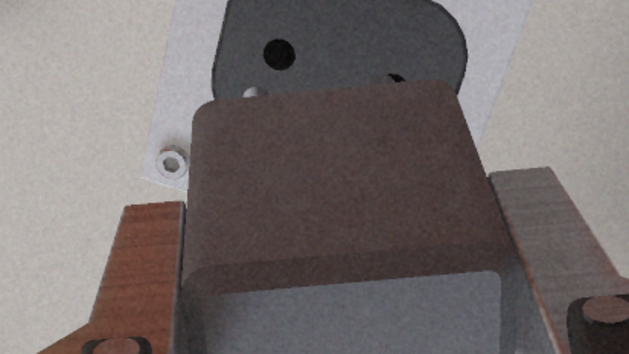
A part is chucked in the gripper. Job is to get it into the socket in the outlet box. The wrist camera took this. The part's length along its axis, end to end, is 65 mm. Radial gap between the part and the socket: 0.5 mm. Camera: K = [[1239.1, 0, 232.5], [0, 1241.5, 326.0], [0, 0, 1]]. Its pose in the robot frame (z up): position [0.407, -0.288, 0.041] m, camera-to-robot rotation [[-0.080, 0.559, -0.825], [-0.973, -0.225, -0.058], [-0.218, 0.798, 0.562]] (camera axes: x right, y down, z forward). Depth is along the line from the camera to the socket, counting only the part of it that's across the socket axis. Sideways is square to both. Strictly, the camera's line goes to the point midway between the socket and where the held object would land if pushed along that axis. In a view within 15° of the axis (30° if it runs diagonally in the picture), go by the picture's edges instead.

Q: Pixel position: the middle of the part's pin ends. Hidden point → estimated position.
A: (318, 92)
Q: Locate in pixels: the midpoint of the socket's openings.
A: (335, 72)
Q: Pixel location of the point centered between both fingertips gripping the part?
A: (338, 242)
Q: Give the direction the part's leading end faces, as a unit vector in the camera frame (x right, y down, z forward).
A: [0.00, -0.56, 0.83]
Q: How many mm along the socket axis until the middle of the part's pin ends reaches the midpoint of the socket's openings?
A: 11.9 mm
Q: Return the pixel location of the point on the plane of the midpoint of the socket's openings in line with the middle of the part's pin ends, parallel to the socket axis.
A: (331, 65)
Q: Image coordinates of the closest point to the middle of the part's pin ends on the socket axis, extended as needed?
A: (323, 99)
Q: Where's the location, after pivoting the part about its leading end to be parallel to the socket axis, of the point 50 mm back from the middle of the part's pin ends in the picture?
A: (246, 245)
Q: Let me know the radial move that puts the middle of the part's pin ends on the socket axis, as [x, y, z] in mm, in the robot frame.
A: [0.1, -0.9, 0.8]
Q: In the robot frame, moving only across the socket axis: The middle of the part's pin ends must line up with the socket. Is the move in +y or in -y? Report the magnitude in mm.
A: -y, 0.9 mm
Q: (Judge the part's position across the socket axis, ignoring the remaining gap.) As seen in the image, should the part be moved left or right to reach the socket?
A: Right
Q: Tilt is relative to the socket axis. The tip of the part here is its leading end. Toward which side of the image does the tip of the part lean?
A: Left
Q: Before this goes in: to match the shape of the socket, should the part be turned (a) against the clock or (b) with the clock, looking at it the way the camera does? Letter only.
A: b
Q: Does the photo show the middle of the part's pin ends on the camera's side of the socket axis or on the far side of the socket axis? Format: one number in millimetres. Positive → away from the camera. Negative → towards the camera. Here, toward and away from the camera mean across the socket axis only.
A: -0.6
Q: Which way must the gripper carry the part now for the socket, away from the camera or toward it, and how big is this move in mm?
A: Away from the camera, 0.6 mm.
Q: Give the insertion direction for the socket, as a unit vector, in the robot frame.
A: [-0.99, -0.15, 0.00]
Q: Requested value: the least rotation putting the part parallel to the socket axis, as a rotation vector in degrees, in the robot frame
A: [0, -1, 13]
